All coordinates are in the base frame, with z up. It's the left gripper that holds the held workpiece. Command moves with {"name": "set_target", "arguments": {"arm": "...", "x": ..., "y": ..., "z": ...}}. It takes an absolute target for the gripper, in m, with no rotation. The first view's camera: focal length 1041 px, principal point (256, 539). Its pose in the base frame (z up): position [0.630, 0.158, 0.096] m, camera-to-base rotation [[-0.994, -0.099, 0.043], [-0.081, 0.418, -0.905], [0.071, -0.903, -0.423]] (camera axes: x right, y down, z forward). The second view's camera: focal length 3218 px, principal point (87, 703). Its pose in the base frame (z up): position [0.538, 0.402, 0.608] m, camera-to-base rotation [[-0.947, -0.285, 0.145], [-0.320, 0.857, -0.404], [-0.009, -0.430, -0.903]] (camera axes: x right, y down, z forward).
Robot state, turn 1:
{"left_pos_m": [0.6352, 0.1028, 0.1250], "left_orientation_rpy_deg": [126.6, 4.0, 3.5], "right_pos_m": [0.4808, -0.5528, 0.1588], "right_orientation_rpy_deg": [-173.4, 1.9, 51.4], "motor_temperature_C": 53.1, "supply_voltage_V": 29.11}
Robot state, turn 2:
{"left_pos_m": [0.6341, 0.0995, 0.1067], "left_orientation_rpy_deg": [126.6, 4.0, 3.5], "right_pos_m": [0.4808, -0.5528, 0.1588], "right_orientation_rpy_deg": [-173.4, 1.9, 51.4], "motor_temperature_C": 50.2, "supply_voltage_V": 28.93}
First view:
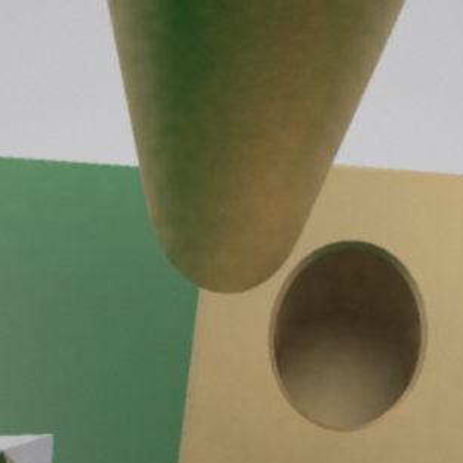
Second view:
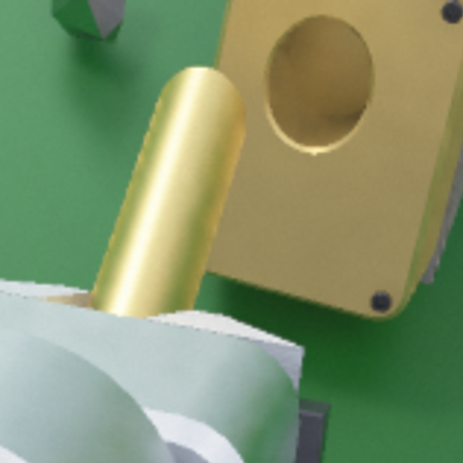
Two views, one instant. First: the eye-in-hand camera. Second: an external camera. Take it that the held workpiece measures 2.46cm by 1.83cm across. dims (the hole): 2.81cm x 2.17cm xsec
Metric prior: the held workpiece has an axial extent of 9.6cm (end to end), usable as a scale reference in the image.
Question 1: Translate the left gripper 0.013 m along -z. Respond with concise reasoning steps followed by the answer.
Now at [0.6341, 0.0995, 0.1067]
Move by [0.0000, 0.0000, -0.0130]
x: 0.6341 + 0.0000 = 0.6341
y: 0.0995 + 0.0000 = 0.0995
z: 0.1067 - 0.0130 = 0.0937
Answer: {"name": "set_target", "arguments": {"arm": "left", "x": 0.6341, "y": 0.0995, "z": 0.0937}}
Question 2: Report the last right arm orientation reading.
[-173.4, 1.9, 51.4]
